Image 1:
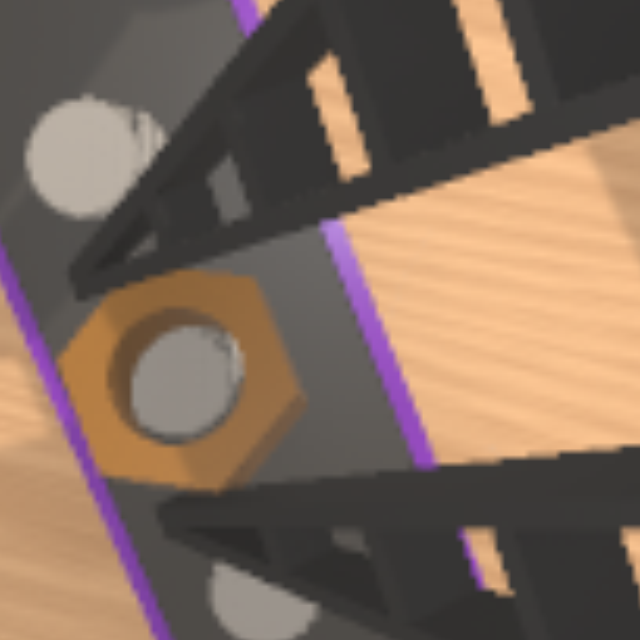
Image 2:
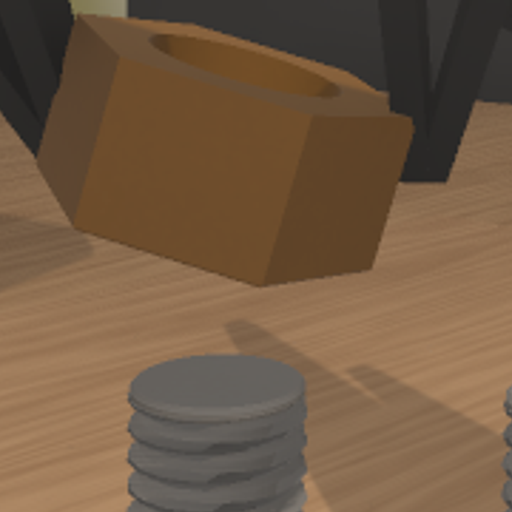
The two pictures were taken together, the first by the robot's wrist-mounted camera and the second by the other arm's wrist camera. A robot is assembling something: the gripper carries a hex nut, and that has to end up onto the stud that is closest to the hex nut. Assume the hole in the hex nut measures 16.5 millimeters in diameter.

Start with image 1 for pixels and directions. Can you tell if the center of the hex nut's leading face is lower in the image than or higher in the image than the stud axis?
Higher

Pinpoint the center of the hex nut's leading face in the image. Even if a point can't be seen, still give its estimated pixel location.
(194, 390)

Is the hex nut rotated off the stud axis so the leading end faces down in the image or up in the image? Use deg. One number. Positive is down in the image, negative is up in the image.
+15.1

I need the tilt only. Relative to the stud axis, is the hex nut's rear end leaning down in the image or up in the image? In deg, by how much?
15.1 degrees up

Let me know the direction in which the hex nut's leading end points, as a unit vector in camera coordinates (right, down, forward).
[0.26, 0.02, 0.96]

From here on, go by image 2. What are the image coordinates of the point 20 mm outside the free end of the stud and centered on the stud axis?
(219, 151)

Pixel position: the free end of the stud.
(218, 379)

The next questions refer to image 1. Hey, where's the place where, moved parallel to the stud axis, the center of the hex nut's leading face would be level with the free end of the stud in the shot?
(204, 375)

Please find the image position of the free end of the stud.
(175, 381)

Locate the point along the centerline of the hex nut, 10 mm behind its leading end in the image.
(180, 380)

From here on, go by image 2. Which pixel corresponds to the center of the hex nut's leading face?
(201, 219)

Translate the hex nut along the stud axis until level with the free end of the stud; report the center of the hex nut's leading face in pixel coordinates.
(200, 394)

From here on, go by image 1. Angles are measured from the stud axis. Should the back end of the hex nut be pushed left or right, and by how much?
Right, 5.0°
